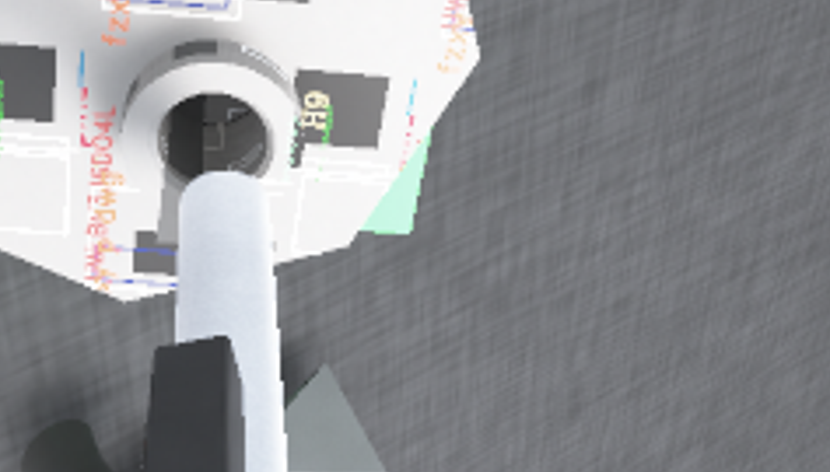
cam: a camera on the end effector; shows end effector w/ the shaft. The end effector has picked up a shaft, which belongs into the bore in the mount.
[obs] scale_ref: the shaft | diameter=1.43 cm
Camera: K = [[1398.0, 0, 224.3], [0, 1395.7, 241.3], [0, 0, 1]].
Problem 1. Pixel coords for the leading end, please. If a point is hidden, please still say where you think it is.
(224, 205)
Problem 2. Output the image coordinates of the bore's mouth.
(212, 145)
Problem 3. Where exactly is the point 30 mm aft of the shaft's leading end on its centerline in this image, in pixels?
(226, 320)
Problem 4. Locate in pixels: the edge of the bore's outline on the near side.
(211, 95)
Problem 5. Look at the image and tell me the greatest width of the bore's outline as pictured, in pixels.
112 px
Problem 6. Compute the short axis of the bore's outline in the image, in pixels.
97 px
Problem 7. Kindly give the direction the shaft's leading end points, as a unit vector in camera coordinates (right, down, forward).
[-0.01, -0.57, 0.82]
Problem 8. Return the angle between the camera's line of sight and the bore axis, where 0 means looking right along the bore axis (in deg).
30 degrees
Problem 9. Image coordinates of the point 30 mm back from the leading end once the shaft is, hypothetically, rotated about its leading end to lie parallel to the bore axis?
(226, 318)
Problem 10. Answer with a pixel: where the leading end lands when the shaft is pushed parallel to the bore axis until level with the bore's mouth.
(223, 163)
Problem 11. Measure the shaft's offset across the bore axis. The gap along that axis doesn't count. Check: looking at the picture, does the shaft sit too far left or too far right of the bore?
Too far right
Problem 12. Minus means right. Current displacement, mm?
-2 mm
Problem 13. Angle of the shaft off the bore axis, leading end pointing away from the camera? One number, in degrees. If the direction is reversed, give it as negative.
-1
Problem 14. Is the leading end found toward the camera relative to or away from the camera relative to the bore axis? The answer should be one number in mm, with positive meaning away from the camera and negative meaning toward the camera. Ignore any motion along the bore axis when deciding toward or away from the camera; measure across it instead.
3
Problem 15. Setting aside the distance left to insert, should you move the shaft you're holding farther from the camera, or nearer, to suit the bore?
Nearer
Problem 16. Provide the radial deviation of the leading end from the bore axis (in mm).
4 mm
